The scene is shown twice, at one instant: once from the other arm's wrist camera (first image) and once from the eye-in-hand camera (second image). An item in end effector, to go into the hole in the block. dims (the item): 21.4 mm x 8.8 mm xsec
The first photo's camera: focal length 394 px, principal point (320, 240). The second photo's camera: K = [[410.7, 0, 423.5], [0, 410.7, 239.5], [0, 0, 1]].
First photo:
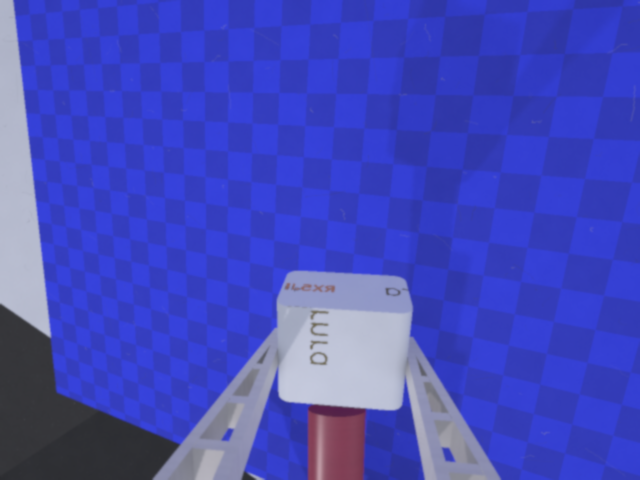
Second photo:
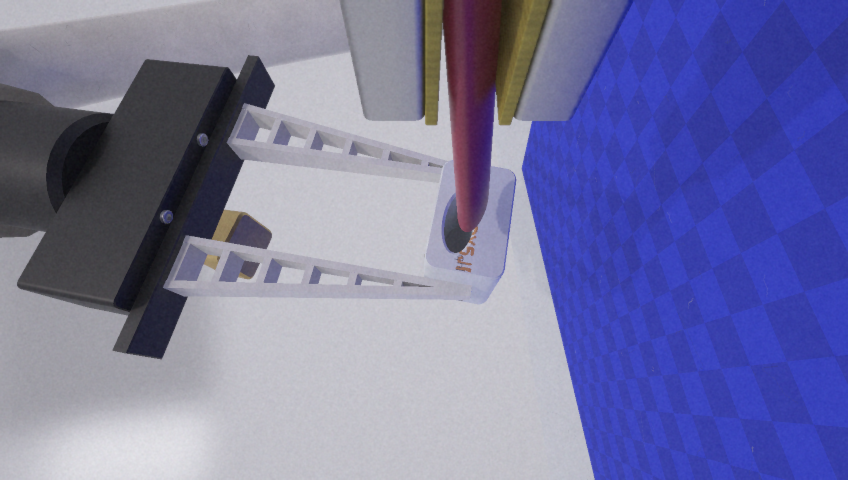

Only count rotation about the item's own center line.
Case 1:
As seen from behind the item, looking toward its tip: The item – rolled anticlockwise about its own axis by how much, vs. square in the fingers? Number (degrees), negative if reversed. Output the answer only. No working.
-14.9
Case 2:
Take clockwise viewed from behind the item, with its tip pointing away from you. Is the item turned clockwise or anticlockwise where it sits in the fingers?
clockwise
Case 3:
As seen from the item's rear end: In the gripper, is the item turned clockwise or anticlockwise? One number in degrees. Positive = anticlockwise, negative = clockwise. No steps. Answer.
-14.9
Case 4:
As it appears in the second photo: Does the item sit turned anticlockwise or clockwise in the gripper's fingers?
clockwise
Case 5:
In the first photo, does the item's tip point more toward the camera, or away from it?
toward
